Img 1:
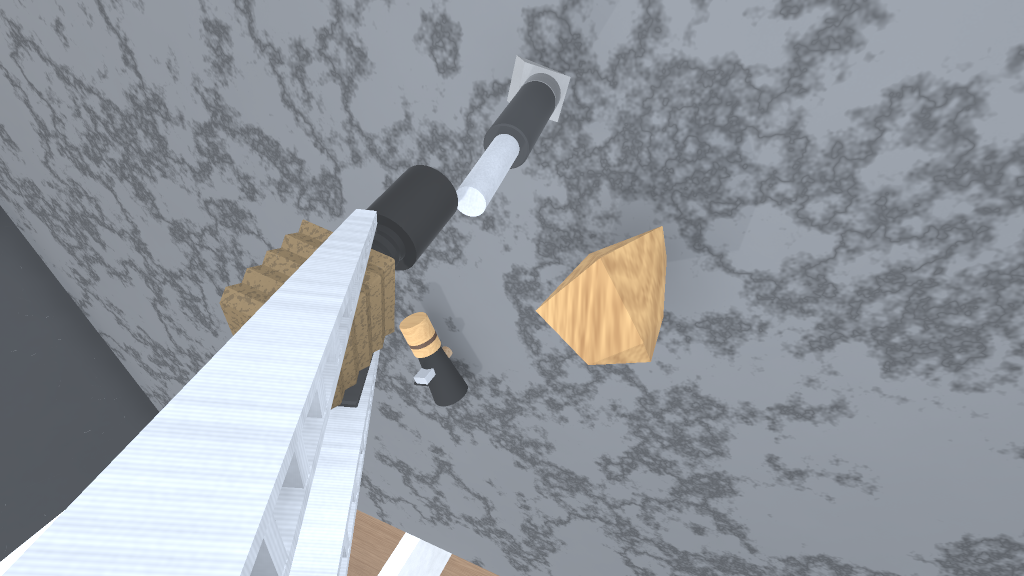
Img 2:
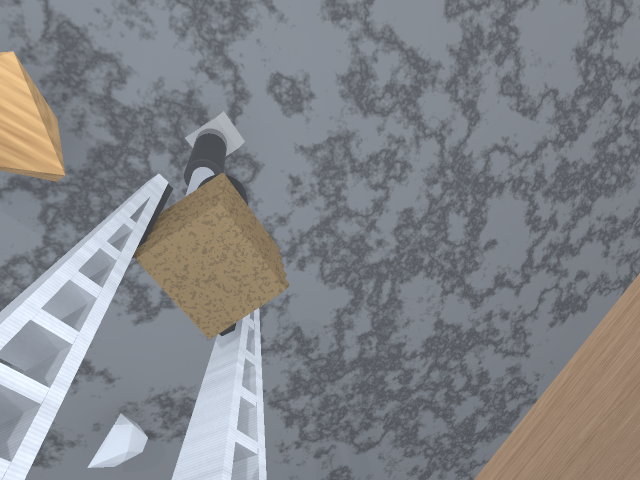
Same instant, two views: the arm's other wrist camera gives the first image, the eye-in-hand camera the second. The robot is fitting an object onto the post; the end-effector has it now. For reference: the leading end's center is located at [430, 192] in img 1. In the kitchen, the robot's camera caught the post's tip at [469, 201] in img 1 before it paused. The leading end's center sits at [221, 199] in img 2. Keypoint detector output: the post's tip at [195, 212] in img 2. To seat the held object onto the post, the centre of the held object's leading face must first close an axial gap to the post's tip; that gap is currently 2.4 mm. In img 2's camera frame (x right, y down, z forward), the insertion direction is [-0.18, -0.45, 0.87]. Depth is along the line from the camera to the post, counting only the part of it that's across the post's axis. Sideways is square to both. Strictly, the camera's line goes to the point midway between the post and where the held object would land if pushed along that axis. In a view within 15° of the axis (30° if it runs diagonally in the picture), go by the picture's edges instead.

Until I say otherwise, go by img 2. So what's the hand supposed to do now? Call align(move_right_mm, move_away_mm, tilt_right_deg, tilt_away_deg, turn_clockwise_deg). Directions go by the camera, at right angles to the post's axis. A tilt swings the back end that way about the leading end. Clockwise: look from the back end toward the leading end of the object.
align(-8.1, 8.1, 0, 7, 0)
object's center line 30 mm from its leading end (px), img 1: [373, 256]
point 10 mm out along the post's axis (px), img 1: [458, 219]
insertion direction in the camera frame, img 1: [0.26, -0.62, 0.73]
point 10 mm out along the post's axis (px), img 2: [192, 224]
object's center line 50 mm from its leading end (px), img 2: [216, 250]
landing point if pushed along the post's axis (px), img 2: [221, 196]
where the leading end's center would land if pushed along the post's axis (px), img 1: [433, 188]
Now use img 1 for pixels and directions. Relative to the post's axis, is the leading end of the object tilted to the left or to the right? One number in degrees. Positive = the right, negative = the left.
+3
